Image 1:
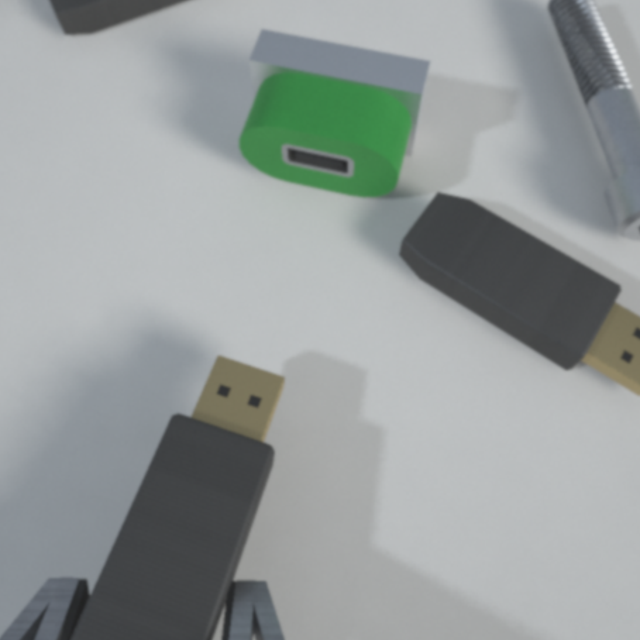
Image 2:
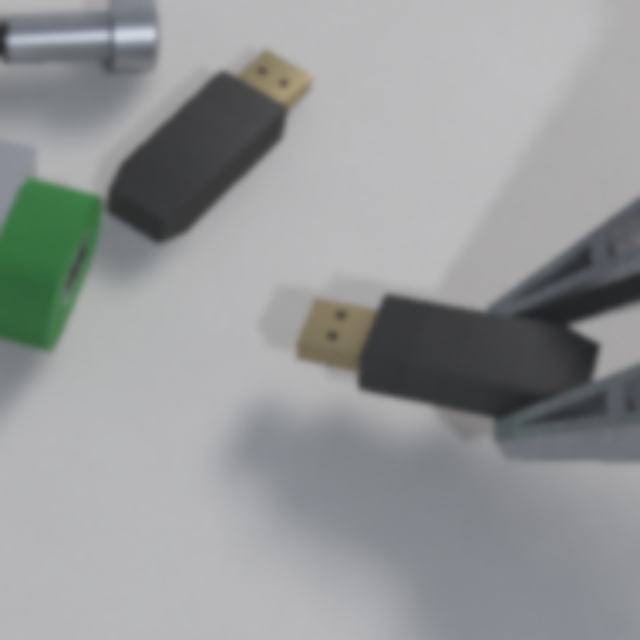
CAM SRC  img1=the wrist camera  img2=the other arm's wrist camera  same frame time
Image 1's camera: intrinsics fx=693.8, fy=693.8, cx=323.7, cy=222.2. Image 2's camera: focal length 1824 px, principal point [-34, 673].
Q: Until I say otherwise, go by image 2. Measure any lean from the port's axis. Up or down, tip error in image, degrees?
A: Down 3.3°
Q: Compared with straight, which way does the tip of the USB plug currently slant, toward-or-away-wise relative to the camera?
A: Away from the camera
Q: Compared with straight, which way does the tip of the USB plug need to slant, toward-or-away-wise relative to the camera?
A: Toward the camera
